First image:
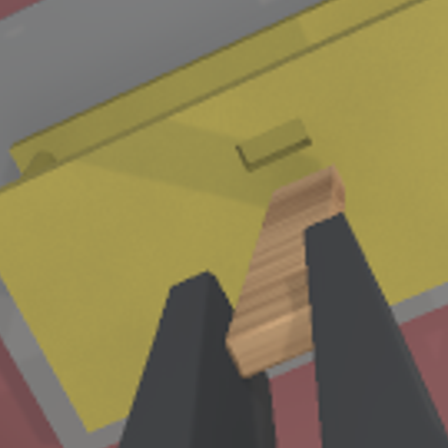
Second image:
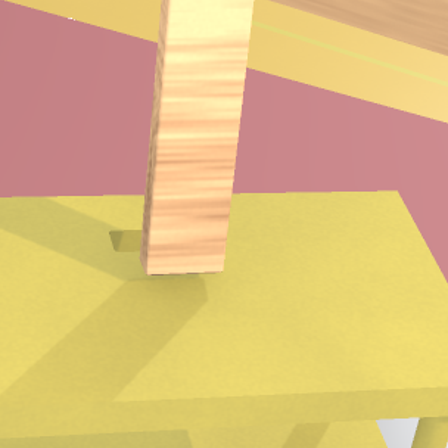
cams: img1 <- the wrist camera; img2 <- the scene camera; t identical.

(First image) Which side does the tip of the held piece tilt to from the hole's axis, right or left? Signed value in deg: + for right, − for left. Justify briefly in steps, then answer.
Tip at [309, 189]
50 mm back along its center line: [294, 266]
If it were straight, that would be at [318, 300]
The difference has a component of 22.1 px left
At about 7.34 px/mm, that's 22.1 / 7.34 = 3.0 mm
Its back end leans asin(3.0 / 50) = 3° that way, so its tip points right
So: 3

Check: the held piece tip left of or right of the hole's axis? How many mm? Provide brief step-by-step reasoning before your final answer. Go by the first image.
Tip at [309, 189], hole at [273, 145]
Gap along the axis ≈ 1.9 mm
Pushed straight in, it lands at [308, 186]
Its miss has a component of 33.8 px right
Scale that way ≈ 5.71 px/mm
Offset = 33.8 / 5.71 = 5.9 mm
So: 5.9 mm right

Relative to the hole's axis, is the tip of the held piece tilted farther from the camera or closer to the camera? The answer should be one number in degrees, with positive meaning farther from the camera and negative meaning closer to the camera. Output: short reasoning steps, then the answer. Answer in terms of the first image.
If it were straight, the held piece would be seen about 18° from end-on
It's seen about 12° from end-on
Its back end leans 18 - 12 = 6° closer to the camera, so its tip points farther from the camera
So: 6

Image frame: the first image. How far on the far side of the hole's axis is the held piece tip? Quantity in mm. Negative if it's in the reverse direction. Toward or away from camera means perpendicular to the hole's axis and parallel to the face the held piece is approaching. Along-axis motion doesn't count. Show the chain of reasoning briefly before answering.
The first image: tip at [309, 189], hole at [273, 145]
The second image: tip at [180, 267], hole at [151, 240]
Let g be the gap along the axis, d the offset away from the first image's camera, and s the offset to the right in the first image
s ≈ 5.9 mm
In the first image it looks 7.8 mm out along the axis: 0.27 g + 0.96 d - 0.05 s = 7.8
In the second image it looks -3.4 mm out along the axis: 0.81 g - 0.58 d - 0.07 s = -3.4
Solving: g = 2.0 mm, d = 7.9 mm
So: 7.9

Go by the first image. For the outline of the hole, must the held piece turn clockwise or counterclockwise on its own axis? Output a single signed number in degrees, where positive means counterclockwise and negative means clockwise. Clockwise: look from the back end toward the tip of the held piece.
0
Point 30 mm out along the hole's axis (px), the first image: [273, 198]
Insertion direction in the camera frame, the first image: [0.02, -0.29, 0.96]
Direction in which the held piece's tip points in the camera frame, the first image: [0.08, -0.19, 0.98]
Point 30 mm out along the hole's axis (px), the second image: [175, 73]
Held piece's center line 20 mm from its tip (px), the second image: [192, 148]
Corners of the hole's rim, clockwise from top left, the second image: [108, 230], [186, 228], [194, 250], [114, 252]
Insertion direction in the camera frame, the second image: [-0.12, 0.81, 0.58]
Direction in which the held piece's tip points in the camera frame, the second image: [-0.08, 0.87, 0.49]
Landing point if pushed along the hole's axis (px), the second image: [179, 277]

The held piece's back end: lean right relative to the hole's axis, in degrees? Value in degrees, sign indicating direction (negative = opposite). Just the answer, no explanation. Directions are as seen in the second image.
-3

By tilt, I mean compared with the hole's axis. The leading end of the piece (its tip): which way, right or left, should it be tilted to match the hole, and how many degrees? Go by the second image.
Left, 3°

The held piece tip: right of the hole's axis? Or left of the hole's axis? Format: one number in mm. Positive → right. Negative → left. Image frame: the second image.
5.1

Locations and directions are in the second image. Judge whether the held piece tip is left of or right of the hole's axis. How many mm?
5.1 mm right
